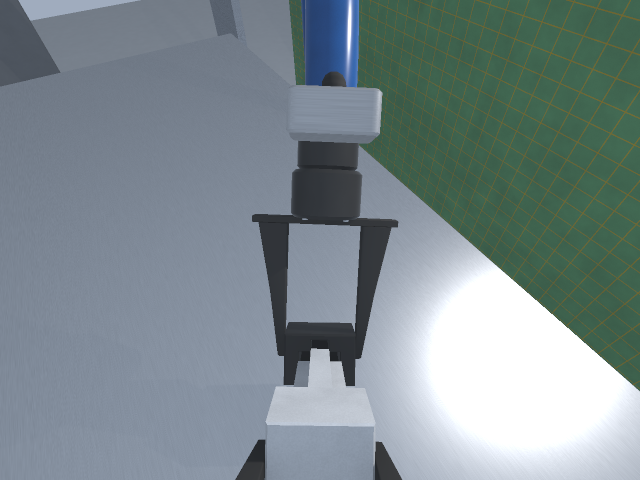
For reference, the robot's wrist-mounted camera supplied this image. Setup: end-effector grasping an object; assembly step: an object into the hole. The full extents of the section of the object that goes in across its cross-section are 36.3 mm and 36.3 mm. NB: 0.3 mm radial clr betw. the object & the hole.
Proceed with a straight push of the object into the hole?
Yes. It's lined up and straight, so slide it straight in.

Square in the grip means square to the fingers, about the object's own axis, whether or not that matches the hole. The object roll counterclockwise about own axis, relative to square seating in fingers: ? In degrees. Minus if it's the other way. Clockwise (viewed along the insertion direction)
0
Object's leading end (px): (319, 370)
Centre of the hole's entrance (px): (319, 360)
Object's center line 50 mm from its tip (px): (319, 397)
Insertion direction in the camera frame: [0.00, -0.01, 1.00]
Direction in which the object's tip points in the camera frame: [0.00, 0.00, 1.00]
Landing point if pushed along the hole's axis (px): (319, 361)
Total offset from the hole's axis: 0.0002 m
